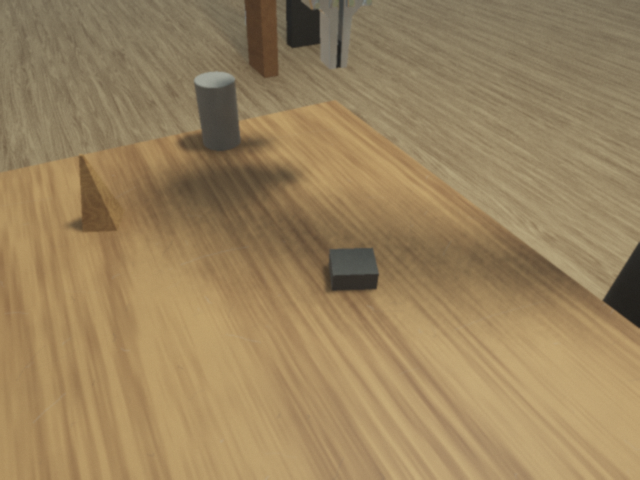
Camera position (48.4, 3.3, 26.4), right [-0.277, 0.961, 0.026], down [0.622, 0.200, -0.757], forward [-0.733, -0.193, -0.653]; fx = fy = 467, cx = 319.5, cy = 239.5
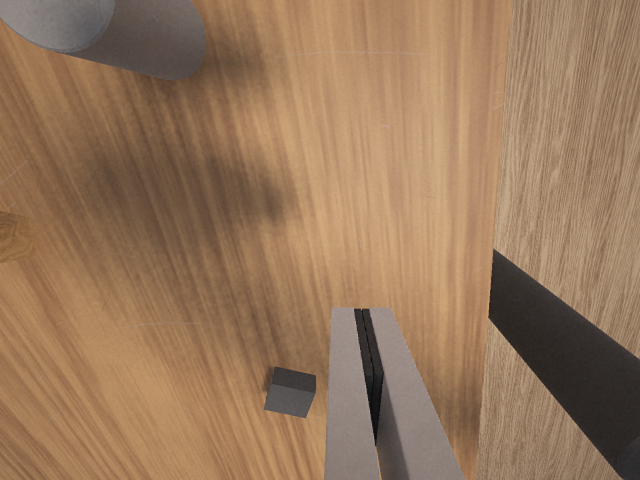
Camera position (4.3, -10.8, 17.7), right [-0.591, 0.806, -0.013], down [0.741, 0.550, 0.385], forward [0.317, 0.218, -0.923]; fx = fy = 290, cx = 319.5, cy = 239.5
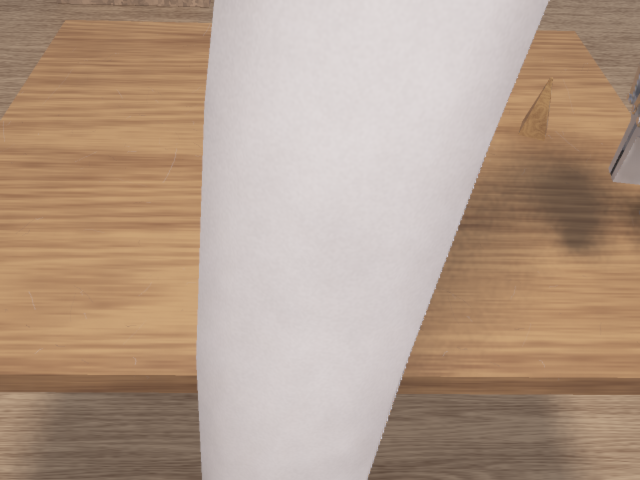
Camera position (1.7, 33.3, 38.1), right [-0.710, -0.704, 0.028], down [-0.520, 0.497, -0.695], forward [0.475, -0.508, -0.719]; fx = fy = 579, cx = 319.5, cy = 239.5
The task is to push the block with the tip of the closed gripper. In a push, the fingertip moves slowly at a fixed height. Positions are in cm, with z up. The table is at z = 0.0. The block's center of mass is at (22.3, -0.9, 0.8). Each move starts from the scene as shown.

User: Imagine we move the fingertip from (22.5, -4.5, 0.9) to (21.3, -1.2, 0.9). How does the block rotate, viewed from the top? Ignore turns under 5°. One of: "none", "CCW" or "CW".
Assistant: CW

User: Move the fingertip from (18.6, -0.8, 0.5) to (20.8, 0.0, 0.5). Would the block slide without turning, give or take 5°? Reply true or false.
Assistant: false

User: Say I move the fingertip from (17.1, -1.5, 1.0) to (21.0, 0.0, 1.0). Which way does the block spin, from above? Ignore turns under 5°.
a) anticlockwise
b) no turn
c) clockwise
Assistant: c

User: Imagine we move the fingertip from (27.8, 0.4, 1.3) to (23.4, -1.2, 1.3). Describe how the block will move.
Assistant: It slides, and turns clockwise by about 15° (seen from above).

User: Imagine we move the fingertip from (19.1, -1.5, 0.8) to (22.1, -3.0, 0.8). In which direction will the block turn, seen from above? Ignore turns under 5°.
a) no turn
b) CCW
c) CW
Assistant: b

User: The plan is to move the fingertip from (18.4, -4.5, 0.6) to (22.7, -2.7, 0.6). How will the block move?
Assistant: It slides, and turns counterclockwise by about 40° (seen from above).

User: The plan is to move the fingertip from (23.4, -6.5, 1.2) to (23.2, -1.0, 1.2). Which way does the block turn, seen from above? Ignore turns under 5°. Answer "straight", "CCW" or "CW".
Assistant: CCW

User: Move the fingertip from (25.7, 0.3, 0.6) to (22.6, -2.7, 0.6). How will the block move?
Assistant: It slides, and turns clockwise by about 50° (seen from above).

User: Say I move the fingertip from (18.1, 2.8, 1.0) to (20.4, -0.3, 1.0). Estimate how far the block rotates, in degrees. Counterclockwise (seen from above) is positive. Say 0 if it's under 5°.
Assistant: 15

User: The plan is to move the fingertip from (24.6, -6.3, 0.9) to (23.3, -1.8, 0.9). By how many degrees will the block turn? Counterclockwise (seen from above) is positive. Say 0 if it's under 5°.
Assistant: 16

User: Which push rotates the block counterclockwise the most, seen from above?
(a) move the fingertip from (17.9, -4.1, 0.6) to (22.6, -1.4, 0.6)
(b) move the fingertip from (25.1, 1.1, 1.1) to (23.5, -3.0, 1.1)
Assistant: (a)
